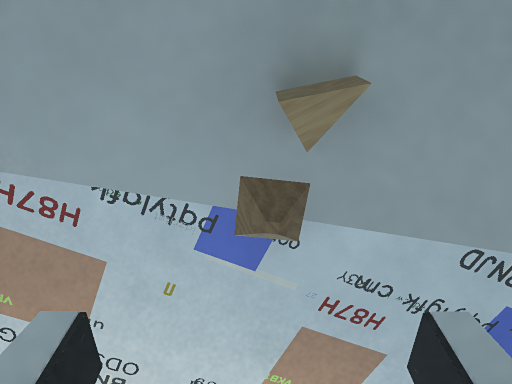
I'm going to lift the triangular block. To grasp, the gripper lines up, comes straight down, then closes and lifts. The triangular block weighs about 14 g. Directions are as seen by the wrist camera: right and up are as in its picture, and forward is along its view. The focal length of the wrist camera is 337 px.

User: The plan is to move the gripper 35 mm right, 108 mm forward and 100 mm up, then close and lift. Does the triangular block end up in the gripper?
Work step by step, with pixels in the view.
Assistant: Open fingertips: (245, 83) and (386, 83)
Their height above the table: 10 mm
Way in: clear.
The fingers overlap it by 21 mm from their tips.
Width at the pads: 47 mm
Once gripped, the pads press on it head-on.
Weight: about 14 g
Center of mass: (314, 107), 11 mm horizontally from the middle of where it's gripped
The pads can hold that.
Answer: Yes

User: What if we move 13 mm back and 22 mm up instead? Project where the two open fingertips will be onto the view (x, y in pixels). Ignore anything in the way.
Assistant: (66, 264) and (442, 264)

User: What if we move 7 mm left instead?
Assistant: (68, 339) and (386, 340)
